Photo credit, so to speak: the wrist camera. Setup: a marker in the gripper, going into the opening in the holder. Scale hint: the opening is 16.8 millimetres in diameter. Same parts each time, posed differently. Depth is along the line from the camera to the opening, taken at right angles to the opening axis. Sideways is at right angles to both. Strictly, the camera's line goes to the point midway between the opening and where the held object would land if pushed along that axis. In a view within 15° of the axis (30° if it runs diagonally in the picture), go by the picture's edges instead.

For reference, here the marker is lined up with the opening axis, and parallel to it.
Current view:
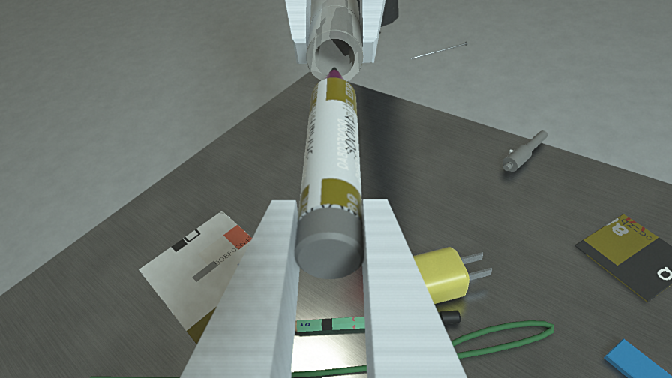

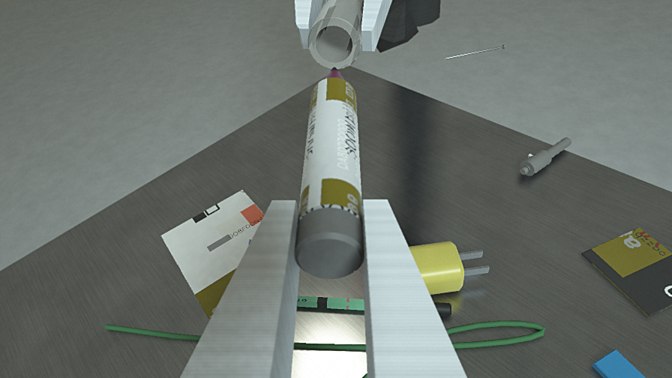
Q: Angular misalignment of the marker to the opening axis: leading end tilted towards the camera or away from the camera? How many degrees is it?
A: 3° away

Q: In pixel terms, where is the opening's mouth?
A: (333, 44)

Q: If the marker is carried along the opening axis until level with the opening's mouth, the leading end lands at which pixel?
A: (342, 44)

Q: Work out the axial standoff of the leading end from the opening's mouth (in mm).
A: 25

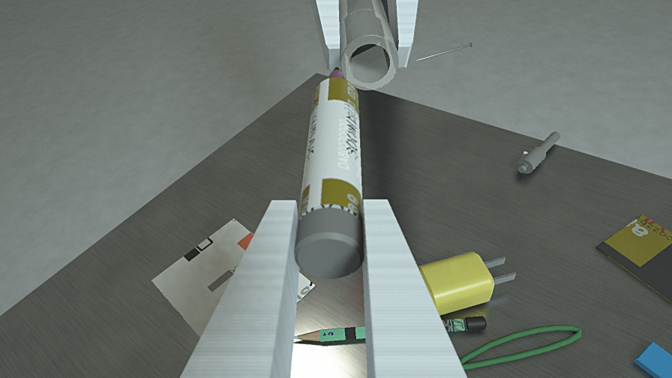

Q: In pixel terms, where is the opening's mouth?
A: (369, 64)

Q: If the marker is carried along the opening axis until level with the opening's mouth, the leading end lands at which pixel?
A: (336, 65)

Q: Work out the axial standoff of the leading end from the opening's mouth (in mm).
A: 3

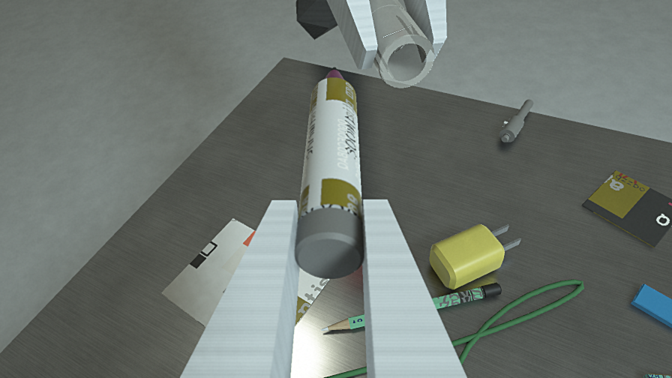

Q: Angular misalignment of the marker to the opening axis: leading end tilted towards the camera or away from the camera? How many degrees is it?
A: 9° away

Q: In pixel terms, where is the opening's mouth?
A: (406, 62)

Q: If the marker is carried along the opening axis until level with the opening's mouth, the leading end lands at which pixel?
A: (334, 68)

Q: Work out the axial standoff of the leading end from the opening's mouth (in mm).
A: 0

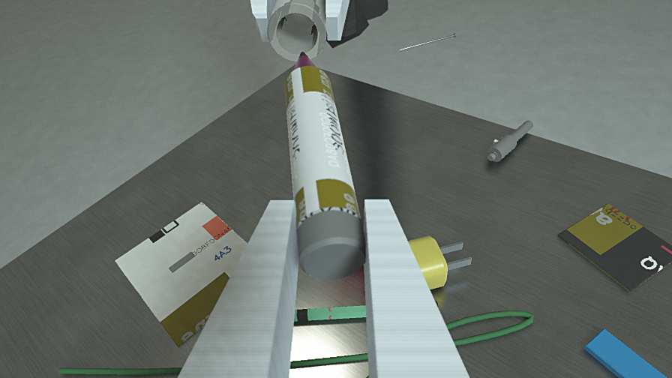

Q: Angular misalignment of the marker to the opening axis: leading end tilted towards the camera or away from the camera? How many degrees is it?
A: 3° towards

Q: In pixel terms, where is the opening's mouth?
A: (296, 34)

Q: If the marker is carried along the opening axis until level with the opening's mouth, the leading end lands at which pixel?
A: (304, 42)

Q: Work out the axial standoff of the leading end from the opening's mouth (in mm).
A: 11

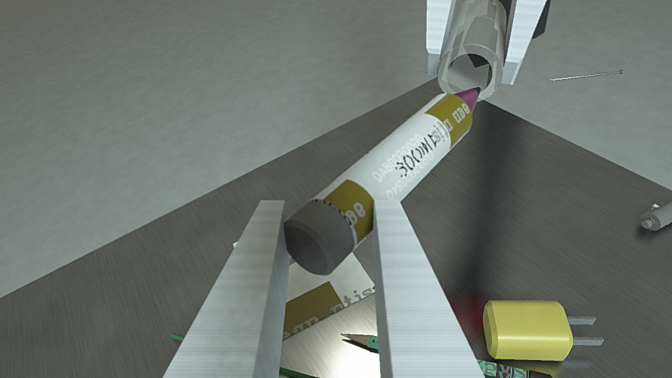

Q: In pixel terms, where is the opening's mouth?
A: (468, 75)

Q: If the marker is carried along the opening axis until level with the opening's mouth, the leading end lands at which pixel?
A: (479, 81)

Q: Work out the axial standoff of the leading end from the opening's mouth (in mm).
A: 6

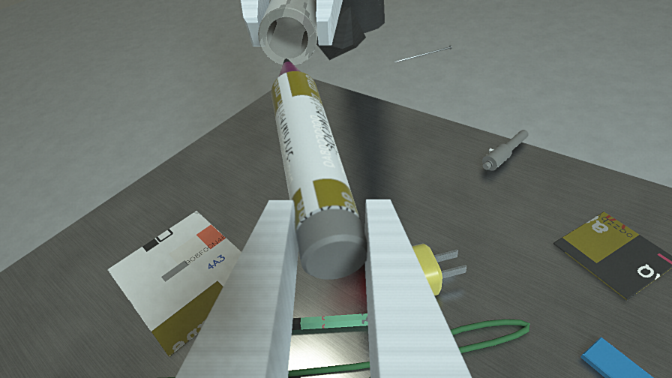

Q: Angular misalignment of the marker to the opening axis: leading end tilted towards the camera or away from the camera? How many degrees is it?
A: 1° towards

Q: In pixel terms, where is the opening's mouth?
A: (287, 38)

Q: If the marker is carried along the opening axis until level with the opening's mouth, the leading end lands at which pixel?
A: (289, 49)

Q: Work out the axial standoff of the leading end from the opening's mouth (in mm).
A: 12
